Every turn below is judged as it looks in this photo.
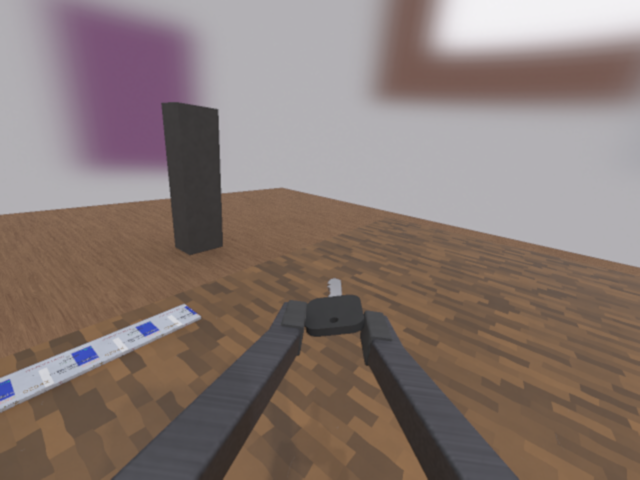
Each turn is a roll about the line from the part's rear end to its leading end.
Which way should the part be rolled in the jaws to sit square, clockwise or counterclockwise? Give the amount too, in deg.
Clockwise, 16°
